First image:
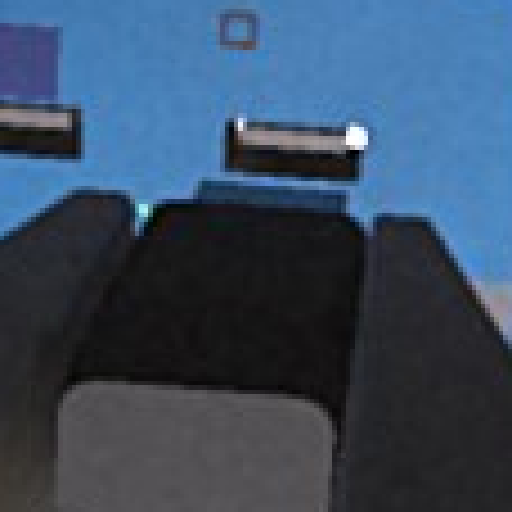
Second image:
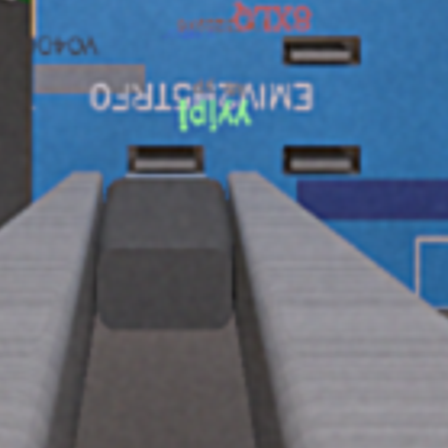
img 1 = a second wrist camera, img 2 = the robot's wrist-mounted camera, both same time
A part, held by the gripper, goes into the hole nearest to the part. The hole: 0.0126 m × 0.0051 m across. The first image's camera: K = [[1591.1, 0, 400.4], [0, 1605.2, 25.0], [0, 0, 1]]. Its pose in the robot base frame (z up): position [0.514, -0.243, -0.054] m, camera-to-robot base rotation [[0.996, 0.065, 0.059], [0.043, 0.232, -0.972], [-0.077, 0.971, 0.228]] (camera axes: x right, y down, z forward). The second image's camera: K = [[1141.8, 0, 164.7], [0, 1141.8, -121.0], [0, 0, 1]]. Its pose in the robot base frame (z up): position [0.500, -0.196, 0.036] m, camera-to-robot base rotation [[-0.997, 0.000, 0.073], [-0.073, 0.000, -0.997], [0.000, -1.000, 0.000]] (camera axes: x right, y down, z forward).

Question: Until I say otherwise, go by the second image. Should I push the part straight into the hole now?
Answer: Yes. It's lined up and straight, so slide it straight in.
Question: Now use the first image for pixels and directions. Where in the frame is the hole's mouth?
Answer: x=292, y=152
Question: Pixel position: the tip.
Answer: x=273, y=211
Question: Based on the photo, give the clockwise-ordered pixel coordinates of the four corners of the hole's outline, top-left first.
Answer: x=224, y=119, x=364, y=130, x=360, y=185, x=221, y=173
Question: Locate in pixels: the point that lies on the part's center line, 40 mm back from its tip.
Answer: x=197, y=457
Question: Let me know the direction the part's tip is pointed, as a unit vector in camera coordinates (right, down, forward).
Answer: [0.03, -0.23, 0.97]
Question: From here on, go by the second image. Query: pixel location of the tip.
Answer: x=165, y=189
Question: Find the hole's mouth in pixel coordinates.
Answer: x=165, y=160
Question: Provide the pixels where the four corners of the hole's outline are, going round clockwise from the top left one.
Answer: x=126, y=144, x=204, y=144, x=204, y=176, x=126, y=176
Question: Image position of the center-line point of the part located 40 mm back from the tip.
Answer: x=164, y=286
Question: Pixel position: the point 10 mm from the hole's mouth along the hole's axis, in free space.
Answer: x=165, y=176
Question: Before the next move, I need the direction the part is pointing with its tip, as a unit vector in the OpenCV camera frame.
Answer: [0.00, 0.00, 1.00]
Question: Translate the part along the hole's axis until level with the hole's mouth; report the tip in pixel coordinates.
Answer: x=165, y=162
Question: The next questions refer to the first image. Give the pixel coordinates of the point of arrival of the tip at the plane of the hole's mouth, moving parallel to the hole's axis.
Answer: x=292, y=149
